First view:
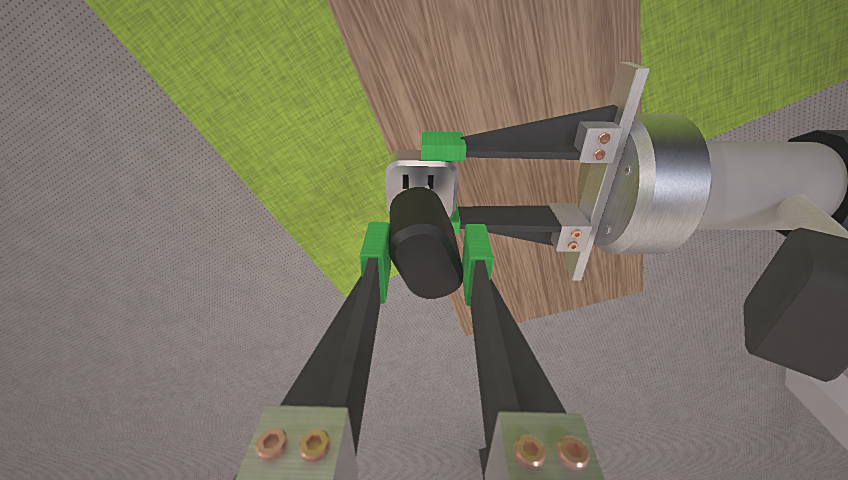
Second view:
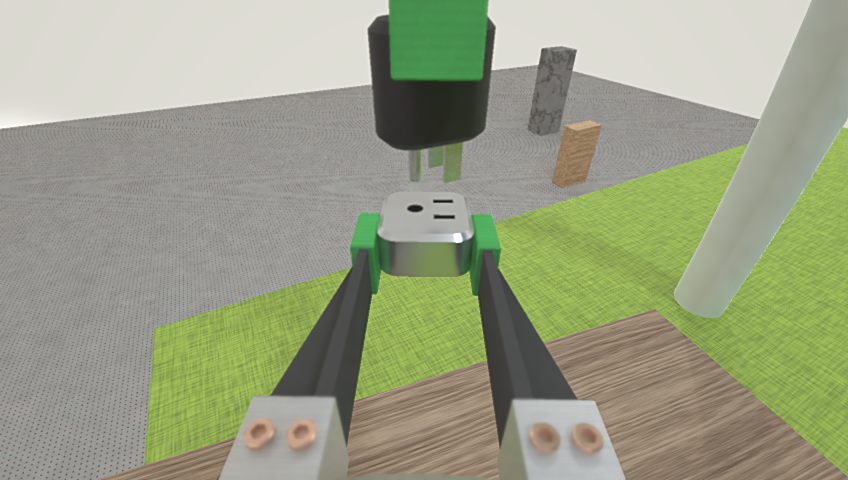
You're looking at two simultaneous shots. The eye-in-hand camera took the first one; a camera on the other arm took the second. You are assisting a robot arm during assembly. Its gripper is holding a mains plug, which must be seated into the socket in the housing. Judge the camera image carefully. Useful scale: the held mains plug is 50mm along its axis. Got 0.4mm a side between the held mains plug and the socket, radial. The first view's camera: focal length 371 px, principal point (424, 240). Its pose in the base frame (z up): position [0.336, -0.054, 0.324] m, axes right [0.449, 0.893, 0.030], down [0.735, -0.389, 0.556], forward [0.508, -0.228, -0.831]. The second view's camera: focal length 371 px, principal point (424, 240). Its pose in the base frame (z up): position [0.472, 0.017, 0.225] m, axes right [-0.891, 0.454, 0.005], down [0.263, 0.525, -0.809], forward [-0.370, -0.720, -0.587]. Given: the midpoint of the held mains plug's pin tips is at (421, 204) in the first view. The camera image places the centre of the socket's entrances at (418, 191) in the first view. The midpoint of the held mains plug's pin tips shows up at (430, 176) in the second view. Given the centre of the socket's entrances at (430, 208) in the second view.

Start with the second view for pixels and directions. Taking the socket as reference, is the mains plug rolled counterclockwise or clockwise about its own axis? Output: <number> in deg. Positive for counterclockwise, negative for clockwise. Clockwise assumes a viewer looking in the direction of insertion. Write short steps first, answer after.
Across its tip, its midline runs from (409, 180) to (451, 172)
Matched to the socket, that would run from (408, 176) to (453, 176)
So it's rolled about 24° counterclockwise
Answer: 24
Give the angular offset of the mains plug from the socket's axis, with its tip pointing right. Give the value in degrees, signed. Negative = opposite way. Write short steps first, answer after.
Tip at (430, 176)
30 mm back along its center line: (431, 89)
If it were straight, that would be at (432, 88)
The difference has a component of 0.6 px left
At about 3.19 px/mm, that's 0.6 / 3.19 = 0.2 mm
Its tail end leans asin(0.2 / 30) = 0° that way
Answer: 0
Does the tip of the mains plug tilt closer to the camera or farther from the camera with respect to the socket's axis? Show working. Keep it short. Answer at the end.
If it were straight, the mains plug would be seen about 67° from end-on
It's seen about 62° from end-on
Its tail end leans 67 - 62 = 5° closer to the camera, so its tip points farther from the camera
Answer: Farther
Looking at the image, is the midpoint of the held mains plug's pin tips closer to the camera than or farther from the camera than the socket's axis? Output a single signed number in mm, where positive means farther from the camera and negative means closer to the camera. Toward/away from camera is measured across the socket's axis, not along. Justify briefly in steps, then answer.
The second view: tip at (430, 176), socket at (430, 208)
The first view: tip at (421, 204), socket at (418, 191)
Let g be the gap along the axis, d the offset away from the second view's camera, and s the offset to the right in the second view
s ≈ -0.1 mm
In the second view it looks 11.6 mm out along the axis: 0.88 g + 0.47 d = 11.6
In the first view it looks 1.9 mm across the axis (right is positive): -1.0 d - 0.05 s = 1.9
Solving: g = 14.2 mm, d = -1.9 mm
Answer: -1.9
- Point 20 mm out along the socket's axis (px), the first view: (416, 210)
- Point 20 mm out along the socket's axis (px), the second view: (431, 158)
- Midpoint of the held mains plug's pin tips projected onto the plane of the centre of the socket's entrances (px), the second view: (430, 210)
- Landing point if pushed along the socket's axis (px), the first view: (421, 191)
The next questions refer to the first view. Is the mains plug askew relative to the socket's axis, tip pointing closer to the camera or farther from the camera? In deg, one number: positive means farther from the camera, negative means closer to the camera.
0
